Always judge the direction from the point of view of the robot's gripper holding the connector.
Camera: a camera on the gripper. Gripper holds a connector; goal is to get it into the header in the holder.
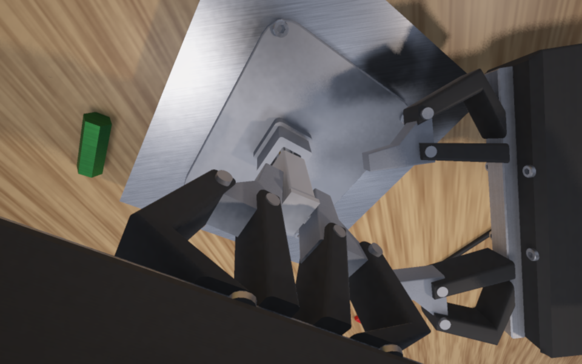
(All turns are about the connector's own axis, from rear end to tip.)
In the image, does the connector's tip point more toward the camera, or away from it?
Away
